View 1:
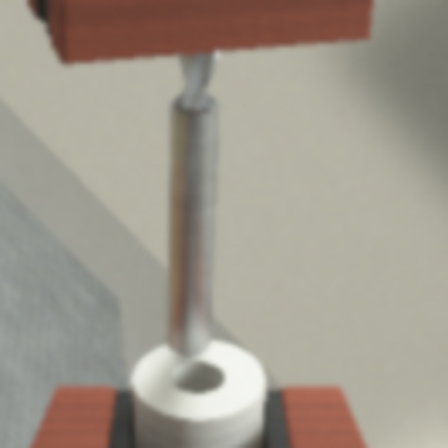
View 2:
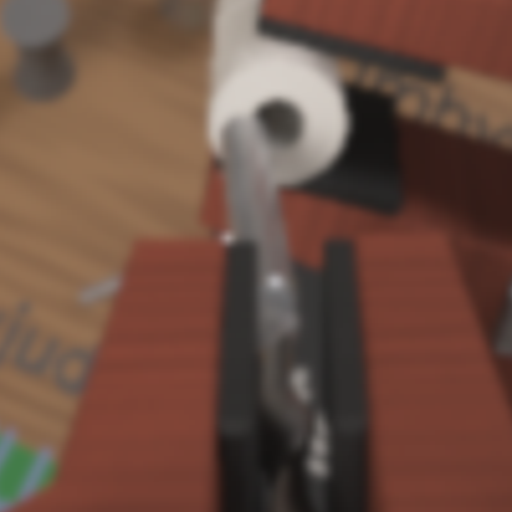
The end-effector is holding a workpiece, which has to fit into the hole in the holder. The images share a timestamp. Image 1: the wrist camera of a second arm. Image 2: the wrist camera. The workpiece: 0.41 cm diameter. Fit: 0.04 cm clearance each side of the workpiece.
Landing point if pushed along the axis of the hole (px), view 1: [189, 359]
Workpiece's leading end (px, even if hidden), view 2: [243, 133]
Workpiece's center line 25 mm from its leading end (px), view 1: [195, 96]
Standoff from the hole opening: 1.4 mm
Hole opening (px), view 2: [277, 124]
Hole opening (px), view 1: [198, 377]
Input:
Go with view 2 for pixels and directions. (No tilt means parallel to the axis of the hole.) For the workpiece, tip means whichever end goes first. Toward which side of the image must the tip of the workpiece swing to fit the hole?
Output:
Right
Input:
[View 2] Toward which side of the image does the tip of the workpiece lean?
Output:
Left
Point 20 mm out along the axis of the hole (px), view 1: [198, 172]
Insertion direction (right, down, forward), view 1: [0.00, 0.95, 0.31]
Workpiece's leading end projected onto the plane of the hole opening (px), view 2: [243, 125]
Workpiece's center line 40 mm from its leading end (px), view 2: [289, 462]
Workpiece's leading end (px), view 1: [188, 345]
